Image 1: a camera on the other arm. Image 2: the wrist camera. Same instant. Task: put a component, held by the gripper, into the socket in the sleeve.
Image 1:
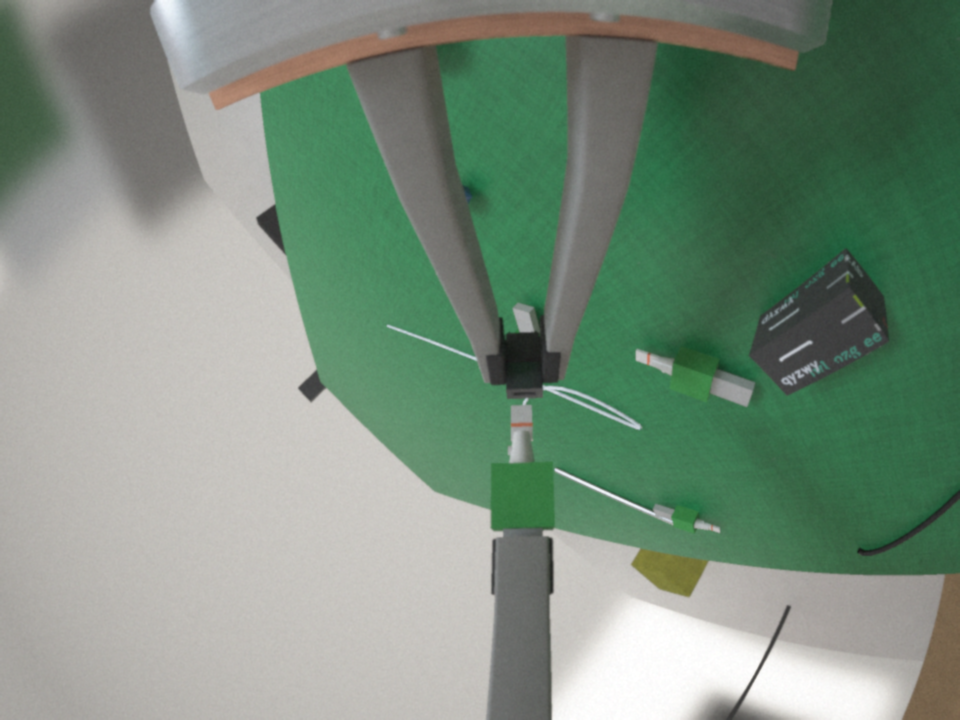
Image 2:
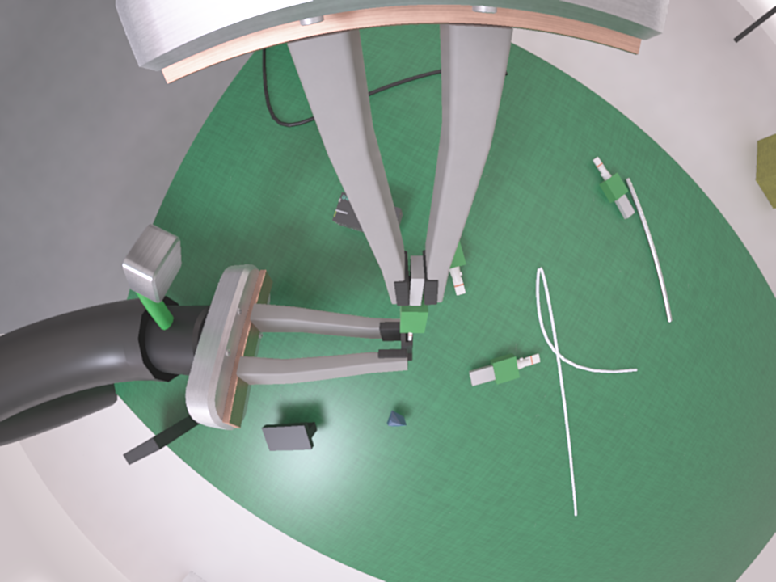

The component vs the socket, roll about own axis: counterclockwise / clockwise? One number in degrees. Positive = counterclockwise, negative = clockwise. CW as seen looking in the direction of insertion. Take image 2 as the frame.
0

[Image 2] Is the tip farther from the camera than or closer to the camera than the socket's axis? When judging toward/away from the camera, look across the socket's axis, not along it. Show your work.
Image 2: tip at (409, 335), socket at (406, 335)
Image 1: tip at (521, 406), socket at (524, 393)
Let g be the gap along the axis, d the offset away from image 2's camera, and s the offset to the right in image 2
s ≈ 1.9 mm
In image 2 it looks 0.5 mm out along the axis: 0.44 g + 0.9 d - 0.01 s = 0.5
In image 1 it looks 4.6 mm out along the axis: 0.88 g + 0.47 s = 4.6
Solving: g = 4.2 mm, d = -1.5 mm
Answer: closer
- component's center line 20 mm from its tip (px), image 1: (522, 456)
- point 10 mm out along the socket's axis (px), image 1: (525, 417)
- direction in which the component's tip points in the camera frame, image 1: [0.02, -0.86, 0.51]
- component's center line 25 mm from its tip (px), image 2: (412, 315)
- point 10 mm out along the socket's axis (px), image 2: (406, 328)
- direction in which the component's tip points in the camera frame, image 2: [0.01, 0.56, 0.83]
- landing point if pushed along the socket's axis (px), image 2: (409, 337)
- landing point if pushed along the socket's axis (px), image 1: (520, 396)
